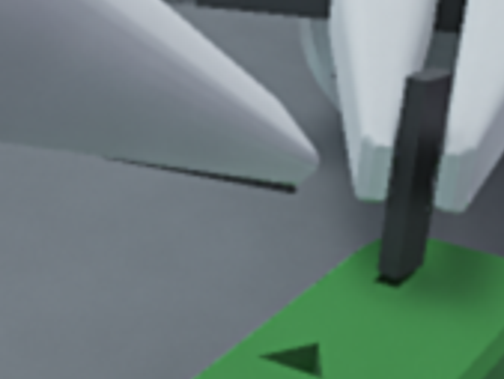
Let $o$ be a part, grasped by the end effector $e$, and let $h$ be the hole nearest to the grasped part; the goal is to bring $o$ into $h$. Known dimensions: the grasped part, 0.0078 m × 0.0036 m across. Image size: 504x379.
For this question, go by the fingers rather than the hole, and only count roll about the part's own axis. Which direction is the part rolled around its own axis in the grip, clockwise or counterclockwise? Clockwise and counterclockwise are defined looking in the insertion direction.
clockwise
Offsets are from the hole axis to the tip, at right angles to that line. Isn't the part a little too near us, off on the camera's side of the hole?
No
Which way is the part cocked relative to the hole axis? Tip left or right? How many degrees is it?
0 degrees
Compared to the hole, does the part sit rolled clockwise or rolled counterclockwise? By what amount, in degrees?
Hard to tell from this view: somewhere between 25 degrees clockwise and 3 degrees counterclockwise. I'd look again from closer, or from another side.
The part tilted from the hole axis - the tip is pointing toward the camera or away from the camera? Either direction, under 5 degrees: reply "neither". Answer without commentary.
neither
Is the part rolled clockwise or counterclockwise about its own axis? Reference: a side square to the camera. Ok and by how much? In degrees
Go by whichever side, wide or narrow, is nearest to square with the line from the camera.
Can't tell exactly from this view: probably between 50 degrees clockwise and 22 degrees clockwise. I'd look again from closer, or from another side.
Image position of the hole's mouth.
(396,275)
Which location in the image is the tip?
(400,268)
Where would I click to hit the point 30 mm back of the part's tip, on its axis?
(429,79)
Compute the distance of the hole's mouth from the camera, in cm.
20.0 cm
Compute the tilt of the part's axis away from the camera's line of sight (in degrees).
68 degrees
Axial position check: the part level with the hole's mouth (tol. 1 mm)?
yes
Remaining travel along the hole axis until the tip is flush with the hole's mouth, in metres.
0.000 m
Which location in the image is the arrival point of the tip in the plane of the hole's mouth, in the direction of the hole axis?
(399,271)
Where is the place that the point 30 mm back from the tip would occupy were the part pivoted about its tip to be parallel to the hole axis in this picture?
(427,81)
